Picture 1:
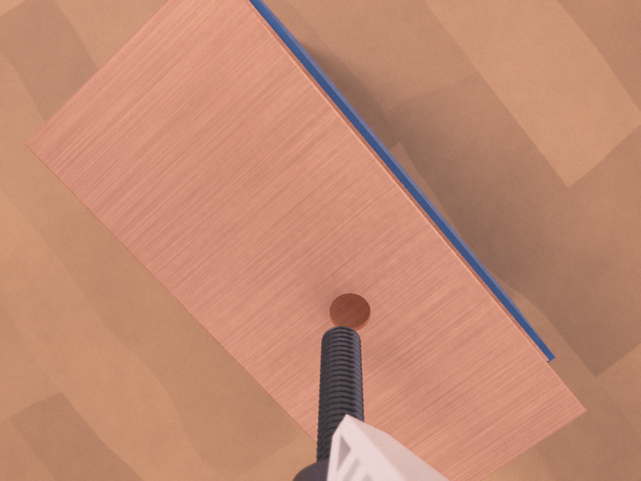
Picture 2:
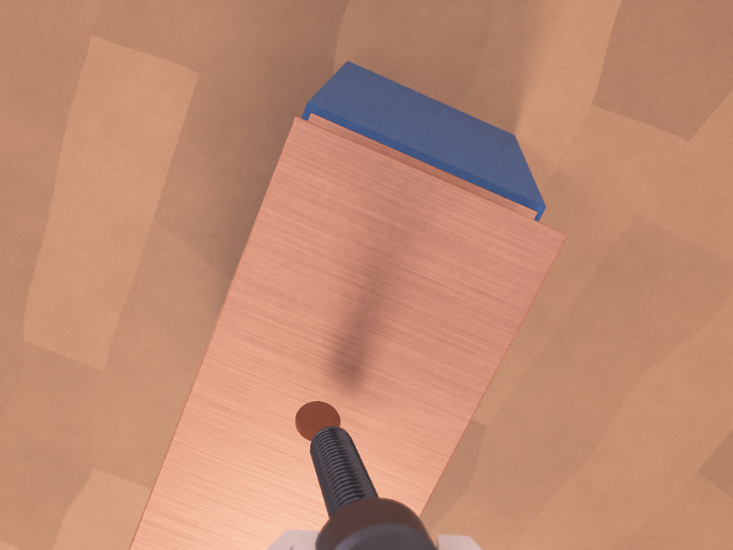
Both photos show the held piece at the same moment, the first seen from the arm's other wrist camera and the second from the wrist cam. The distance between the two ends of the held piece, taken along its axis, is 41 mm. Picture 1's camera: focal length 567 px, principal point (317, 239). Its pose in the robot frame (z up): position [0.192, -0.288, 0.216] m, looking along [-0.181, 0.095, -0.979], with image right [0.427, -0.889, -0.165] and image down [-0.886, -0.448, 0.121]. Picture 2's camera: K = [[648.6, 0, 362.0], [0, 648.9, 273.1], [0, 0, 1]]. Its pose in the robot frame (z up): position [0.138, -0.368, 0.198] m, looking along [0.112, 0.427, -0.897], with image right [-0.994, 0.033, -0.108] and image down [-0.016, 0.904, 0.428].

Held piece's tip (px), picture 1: (341, 340)
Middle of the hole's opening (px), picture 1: (350, 312)
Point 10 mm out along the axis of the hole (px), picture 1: (350, 332)
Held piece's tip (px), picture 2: (331, 446)
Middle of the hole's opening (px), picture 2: (317, 422)
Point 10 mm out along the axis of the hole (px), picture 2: (312, 449)
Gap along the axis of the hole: 7.9 mm
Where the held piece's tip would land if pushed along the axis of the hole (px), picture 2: (334, 424)
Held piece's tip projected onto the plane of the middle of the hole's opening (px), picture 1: (341, 324)
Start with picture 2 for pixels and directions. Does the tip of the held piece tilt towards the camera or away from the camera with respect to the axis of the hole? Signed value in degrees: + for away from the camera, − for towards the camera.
9
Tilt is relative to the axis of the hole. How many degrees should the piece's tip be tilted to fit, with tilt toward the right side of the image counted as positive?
12°
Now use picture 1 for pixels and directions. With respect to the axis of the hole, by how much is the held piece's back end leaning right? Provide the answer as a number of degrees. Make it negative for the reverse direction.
0
